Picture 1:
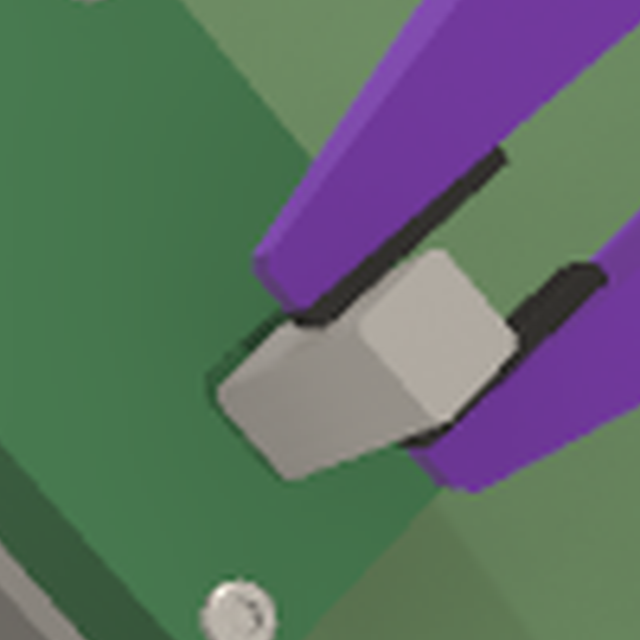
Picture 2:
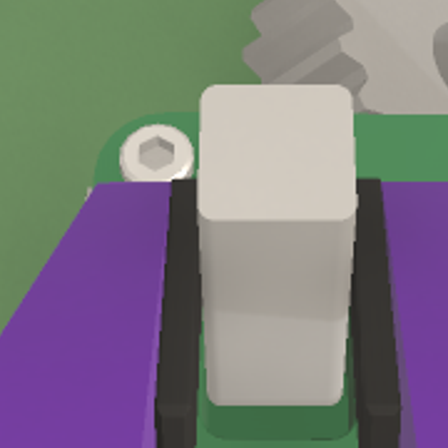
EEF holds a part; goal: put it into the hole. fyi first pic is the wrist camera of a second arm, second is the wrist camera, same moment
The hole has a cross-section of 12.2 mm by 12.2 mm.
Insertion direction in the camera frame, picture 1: [-0.55, 0.27, 0.79]
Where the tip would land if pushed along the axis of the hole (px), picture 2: (274, 350)
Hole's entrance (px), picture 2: (279, 361)
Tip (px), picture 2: (274, 340)
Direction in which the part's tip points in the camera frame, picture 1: [-0.55, 0.27, 0.79]
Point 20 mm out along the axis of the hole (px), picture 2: (280, 235)
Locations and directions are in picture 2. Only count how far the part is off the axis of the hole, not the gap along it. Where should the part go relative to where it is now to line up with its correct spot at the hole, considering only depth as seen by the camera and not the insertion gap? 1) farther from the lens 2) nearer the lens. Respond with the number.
2
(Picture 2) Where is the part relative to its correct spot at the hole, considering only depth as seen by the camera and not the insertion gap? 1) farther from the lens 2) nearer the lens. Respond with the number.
1
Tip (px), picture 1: (289, 401)
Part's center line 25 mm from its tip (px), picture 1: (421, 343)
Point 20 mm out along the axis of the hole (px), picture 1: (387, 349)
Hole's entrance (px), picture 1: (285, 395)
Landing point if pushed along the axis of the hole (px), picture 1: (281, 405)
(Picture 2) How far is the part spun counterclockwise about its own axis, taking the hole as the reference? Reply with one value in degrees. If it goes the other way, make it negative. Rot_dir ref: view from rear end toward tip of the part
1
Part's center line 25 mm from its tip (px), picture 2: (276, 174)
